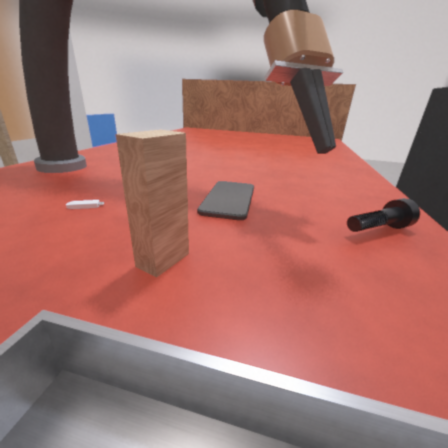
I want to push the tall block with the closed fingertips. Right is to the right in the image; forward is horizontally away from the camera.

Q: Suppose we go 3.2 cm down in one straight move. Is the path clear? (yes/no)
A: yes
